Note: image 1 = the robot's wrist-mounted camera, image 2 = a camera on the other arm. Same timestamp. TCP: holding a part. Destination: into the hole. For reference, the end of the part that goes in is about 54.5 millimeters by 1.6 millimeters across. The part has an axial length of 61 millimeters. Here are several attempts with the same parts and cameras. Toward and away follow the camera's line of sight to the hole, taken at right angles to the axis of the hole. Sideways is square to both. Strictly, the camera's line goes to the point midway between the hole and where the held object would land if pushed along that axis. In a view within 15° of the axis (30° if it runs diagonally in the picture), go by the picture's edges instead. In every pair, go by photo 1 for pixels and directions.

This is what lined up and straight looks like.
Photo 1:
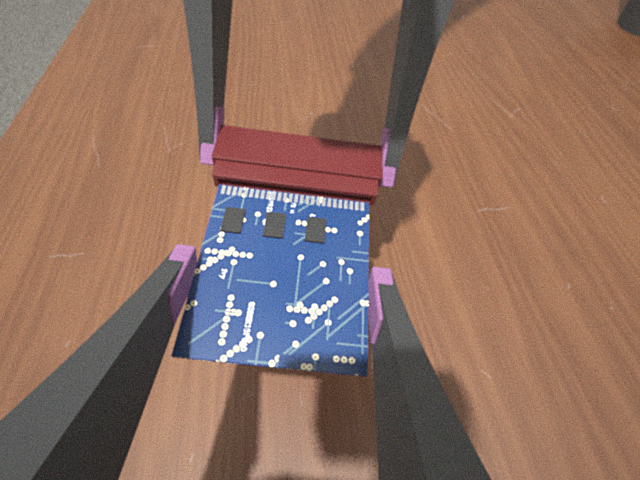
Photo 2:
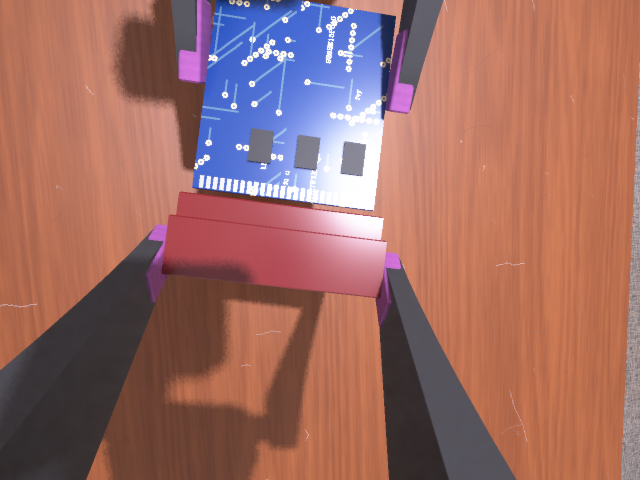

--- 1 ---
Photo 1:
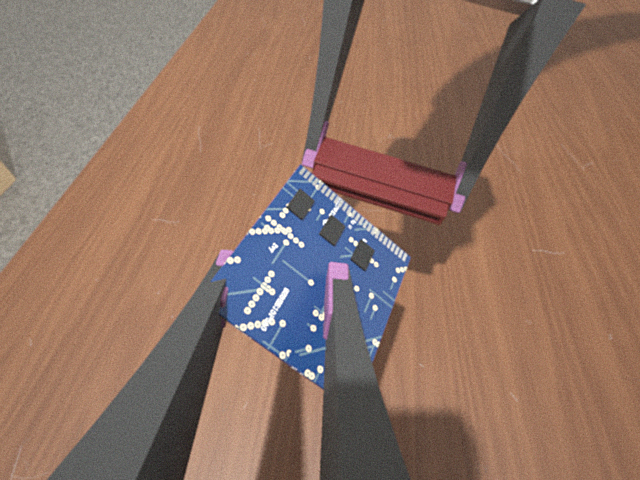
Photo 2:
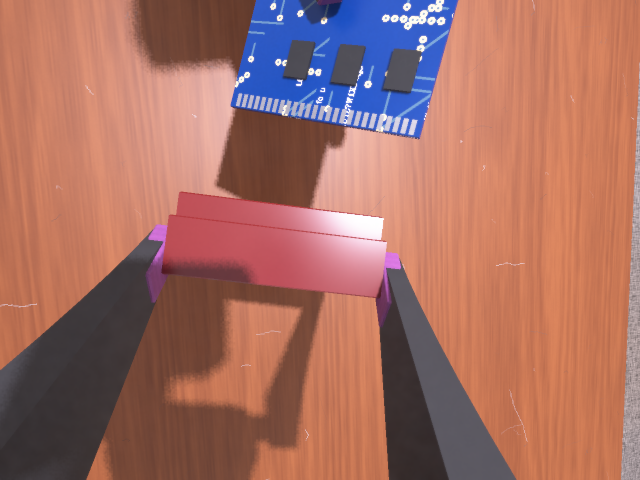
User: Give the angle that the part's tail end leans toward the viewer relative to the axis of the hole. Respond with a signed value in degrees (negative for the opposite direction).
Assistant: +6
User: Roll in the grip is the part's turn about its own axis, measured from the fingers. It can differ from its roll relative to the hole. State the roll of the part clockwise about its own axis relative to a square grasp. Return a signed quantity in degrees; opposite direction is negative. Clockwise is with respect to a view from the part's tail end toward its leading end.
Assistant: +26
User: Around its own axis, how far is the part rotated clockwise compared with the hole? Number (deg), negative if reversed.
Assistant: +25
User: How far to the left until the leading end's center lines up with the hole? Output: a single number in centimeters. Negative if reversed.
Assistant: -0.60
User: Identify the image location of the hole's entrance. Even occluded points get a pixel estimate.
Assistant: (376, 200)
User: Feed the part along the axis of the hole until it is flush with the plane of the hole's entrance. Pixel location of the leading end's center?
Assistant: (369, 172)
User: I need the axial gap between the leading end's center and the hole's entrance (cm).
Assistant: 2.14

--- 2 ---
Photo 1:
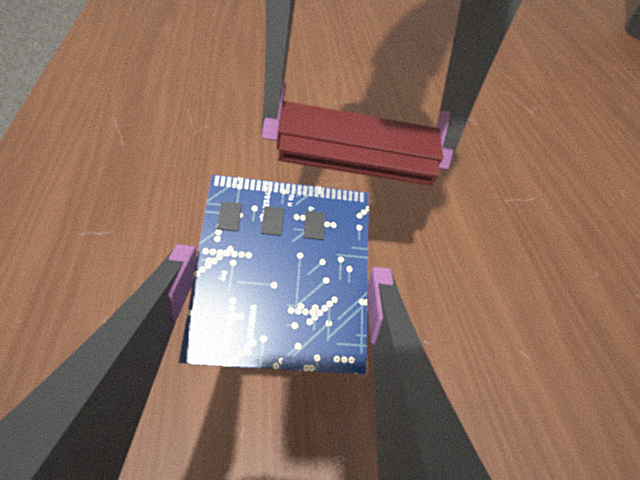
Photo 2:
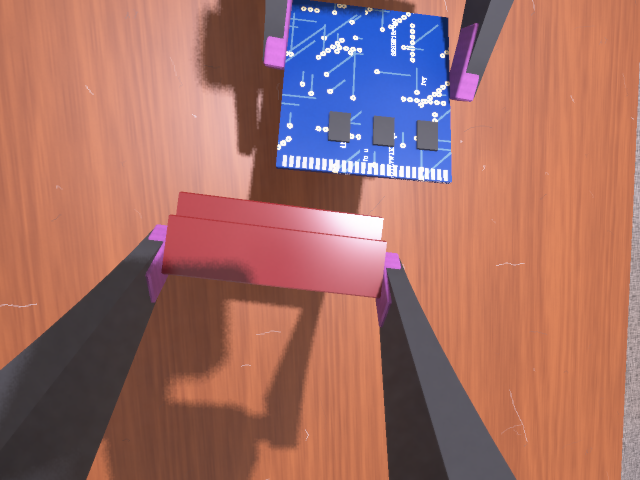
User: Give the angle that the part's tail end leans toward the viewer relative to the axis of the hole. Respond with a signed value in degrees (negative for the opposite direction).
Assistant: -11
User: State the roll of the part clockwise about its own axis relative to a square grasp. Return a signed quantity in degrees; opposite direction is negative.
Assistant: +3
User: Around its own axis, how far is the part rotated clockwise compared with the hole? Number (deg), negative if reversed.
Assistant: 0
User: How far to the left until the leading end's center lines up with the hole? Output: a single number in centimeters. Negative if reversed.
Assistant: -2.35
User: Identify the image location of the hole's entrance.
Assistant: (358, 168)
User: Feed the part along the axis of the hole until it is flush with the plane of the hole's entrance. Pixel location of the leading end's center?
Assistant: (295, 158)
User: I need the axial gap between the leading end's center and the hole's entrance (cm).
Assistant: 1.23

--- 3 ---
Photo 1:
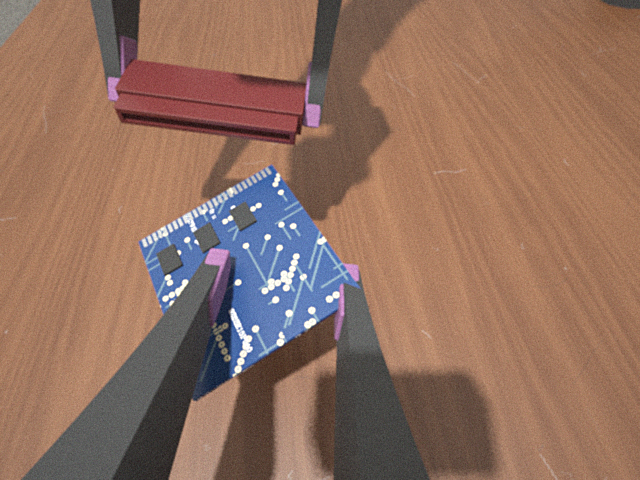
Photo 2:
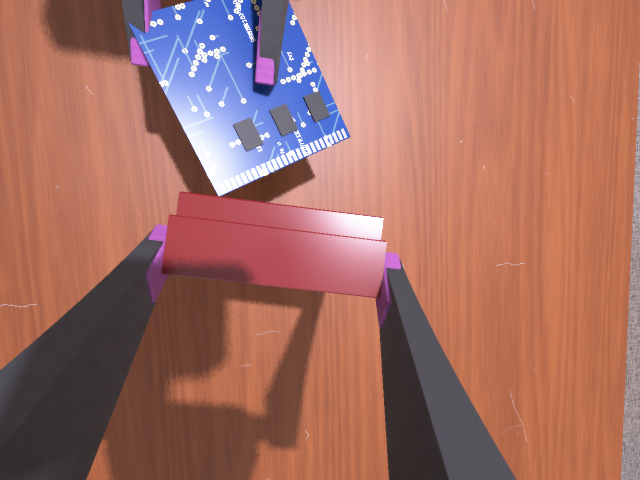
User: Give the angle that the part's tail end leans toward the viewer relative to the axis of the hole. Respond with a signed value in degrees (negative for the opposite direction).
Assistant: +20
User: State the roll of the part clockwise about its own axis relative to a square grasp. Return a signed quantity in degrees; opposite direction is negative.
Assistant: -20
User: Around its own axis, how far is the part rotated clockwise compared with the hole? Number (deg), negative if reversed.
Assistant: -18
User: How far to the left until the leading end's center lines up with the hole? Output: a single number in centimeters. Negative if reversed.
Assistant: +0.75
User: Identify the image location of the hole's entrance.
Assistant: (206, 127)
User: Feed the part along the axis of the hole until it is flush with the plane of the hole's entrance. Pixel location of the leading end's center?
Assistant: (217, 168)
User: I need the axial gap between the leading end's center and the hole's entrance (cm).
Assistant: 1.67

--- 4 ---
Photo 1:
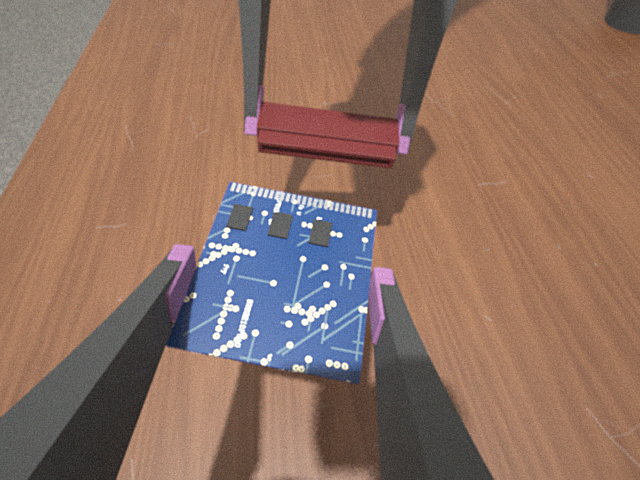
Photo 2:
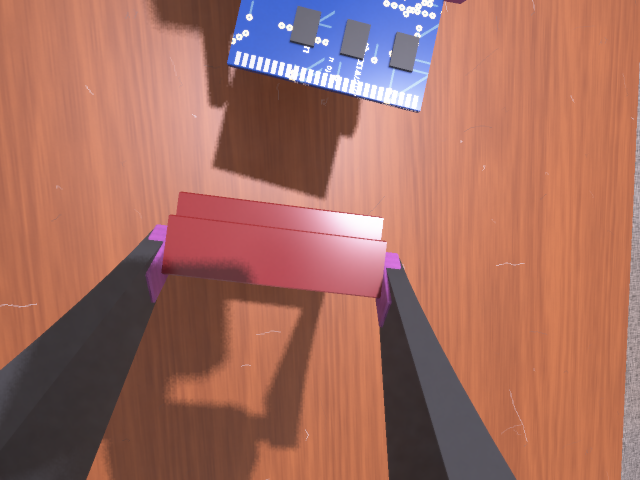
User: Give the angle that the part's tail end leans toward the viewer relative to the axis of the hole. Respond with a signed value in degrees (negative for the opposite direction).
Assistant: +1
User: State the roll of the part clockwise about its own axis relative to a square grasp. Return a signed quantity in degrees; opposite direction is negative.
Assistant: 0
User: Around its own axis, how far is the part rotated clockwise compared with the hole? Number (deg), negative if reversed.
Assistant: 0
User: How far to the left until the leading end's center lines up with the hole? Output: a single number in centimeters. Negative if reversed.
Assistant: -0.76
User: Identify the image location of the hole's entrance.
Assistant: (326, 155)
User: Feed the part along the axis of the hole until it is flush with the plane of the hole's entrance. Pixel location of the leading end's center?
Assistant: (310, 134)
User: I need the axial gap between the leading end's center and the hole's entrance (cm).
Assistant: 3.23
